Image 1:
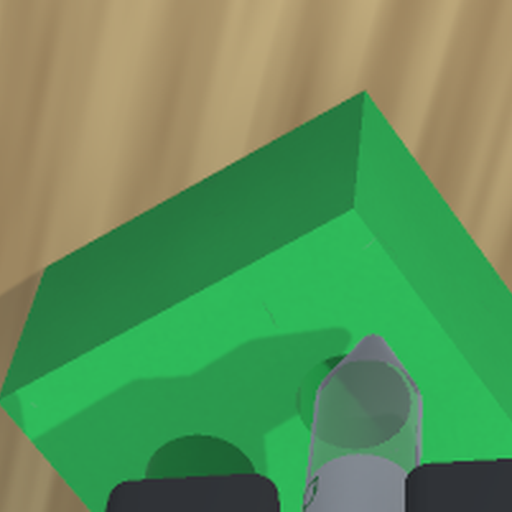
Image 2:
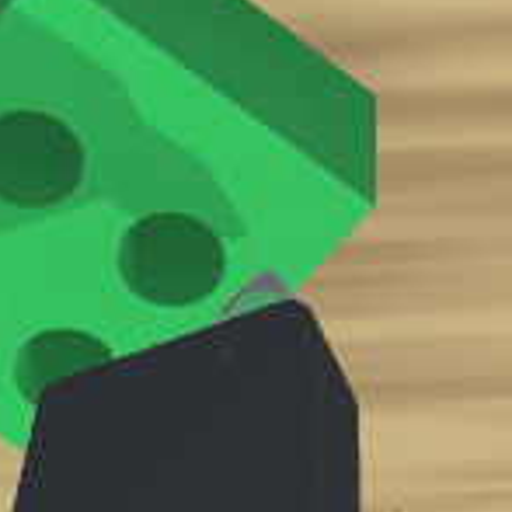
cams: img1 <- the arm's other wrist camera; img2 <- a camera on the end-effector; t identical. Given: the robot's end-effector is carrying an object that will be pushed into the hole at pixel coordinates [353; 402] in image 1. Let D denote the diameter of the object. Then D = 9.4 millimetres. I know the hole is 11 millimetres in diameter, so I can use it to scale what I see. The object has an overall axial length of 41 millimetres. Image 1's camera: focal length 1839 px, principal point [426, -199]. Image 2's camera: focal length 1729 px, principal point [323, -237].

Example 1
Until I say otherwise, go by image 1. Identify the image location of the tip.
[373, 345]

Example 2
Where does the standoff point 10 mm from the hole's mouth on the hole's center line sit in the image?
[347, 473]

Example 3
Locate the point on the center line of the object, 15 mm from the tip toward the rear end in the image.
[365, 455]

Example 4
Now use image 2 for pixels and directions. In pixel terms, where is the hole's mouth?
[171, 260]

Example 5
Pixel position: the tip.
[268, 279]

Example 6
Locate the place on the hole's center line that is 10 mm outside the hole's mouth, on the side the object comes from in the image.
[159, 321]

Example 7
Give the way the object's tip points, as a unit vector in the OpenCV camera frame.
[0.03, -0.31, 0.95]

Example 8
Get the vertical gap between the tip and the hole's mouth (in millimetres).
5 mm

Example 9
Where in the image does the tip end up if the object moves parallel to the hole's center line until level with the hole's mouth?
[271, 252]

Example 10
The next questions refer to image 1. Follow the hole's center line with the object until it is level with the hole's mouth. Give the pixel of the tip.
[375, 315]

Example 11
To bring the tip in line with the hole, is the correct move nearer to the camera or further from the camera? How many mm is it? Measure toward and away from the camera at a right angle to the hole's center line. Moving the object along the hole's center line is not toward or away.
further, 10 mm

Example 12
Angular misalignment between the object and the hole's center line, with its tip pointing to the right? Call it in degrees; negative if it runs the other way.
0

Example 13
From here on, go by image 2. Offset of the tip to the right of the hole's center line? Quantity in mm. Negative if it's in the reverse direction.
+10

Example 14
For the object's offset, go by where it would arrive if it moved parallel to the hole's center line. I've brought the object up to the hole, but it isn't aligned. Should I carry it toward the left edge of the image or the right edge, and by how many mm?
The left edge, 10 mm
